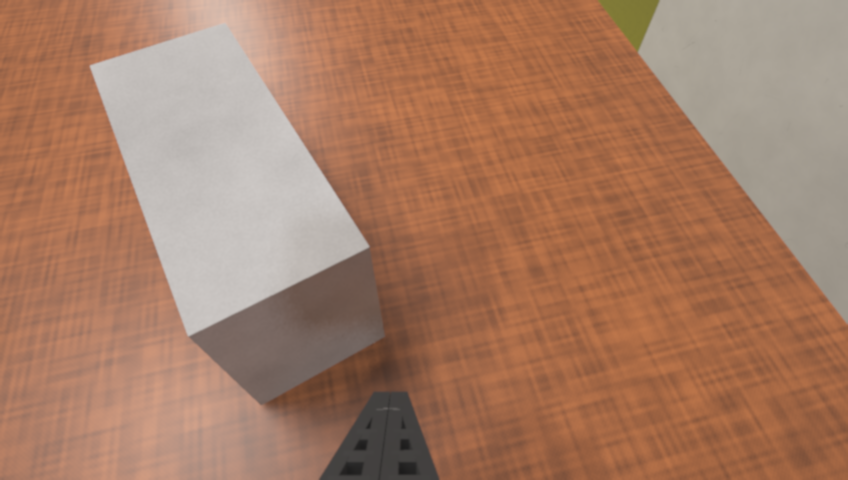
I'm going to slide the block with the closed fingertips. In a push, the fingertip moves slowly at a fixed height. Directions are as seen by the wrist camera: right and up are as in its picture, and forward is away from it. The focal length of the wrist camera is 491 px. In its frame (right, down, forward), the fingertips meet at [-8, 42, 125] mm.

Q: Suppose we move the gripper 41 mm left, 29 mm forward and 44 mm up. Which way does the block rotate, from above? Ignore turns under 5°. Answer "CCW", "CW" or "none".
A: none

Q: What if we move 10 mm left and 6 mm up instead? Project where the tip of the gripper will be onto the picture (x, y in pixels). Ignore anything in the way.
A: [350, 377]

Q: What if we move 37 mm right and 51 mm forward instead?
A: [502, 355]

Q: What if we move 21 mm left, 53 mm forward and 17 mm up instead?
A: [342, 307]

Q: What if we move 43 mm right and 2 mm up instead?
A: [557, 393]
